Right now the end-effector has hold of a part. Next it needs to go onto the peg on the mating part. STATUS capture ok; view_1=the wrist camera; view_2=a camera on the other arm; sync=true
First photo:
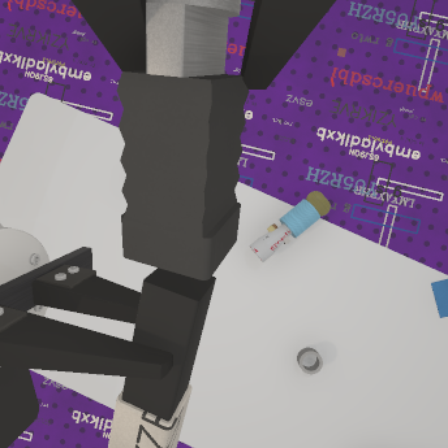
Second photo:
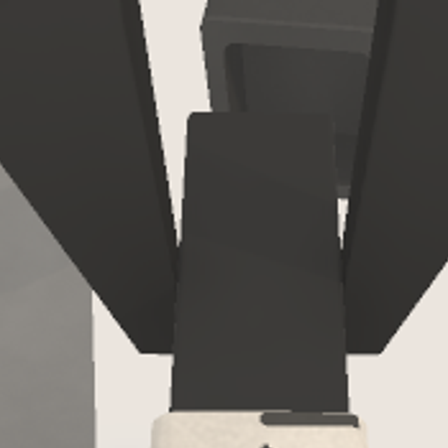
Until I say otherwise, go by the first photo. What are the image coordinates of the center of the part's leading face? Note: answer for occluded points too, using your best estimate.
[183, 248]
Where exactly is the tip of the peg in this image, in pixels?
[181, 279]
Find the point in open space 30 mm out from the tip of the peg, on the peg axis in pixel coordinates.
[202, 184]
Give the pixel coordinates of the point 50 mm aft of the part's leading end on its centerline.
[190, 49]
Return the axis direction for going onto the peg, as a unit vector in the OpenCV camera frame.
[-0.22, 0.92, 0.32]
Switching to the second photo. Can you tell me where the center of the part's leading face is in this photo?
[297, 120]
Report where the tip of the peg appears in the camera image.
[260, 182]
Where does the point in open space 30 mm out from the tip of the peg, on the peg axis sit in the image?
[260, 41]
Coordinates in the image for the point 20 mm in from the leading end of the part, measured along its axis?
[319, 17]
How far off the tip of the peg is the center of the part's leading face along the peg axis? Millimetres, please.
12 mm
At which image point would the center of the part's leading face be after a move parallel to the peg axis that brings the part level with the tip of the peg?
[299, 182]
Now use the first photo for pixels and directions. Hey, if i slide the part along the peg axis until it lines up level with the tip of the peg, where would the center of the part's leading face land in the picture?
[175, 285]
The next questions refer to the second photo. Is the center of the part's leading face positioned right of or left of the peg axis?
Right
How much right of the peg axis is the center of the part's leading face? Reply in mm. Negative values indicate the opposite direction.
5
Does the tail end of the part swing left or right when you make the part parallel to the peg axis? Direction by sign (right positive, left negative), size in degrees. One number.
-10
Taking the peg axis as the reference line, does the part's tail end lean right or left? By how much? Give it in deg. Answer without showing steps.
Right, 10 deg
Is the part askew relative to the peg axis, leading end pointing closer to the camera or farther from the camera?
Farther
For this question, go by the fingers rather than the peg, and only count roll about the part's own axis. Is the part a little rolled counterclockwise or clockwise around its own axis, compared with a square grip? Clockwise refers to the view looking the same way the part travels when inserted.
Clockwise
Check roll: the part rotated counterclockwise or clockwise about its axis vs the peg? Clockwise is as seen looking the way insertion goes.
Clockwise
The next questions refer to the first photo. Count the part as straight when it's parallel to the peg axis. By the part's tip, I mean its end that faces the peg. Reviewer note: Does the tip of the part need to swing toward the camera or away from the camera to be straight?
The tip needs to swing 8° toward the camera.
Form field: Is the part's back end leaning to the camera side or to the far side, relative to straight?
The back end leans 8° to the camera side.
